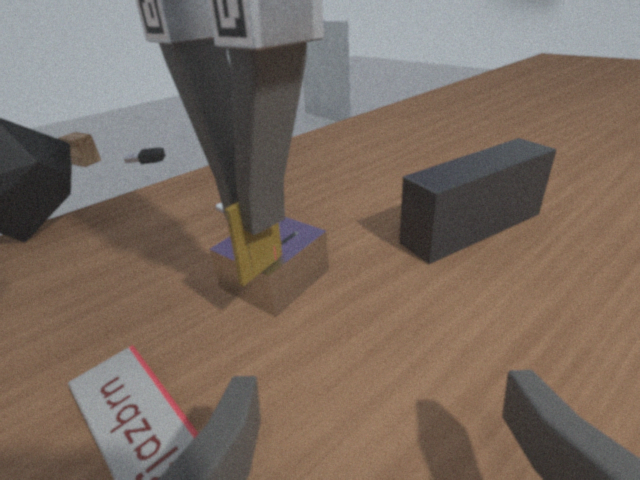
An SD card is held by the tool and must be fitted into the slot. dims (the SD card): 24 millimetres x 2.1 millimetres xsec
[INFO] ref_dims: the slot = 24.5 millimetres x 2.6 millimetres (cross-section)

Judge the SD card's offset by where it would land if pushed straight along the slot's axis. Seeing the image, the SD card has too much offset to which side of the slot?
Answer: The left

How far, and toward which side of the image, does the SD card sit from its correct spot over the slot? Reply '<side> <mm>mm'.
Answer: left 8.6mm

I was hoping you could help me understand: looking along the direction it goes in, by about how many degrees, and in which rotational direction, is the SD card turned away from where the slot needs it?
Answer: 4° counterclockwise

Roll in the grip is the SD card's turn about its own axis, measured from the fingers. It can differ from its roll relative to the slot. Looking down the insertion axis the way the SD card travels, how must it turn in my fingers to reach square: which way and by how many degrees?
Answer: Clockwise, 13 degrees

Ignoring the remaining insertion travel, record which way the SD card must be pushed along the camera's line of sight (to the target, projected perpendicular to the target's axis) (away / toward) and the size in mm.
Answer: Away, 16.1 mm
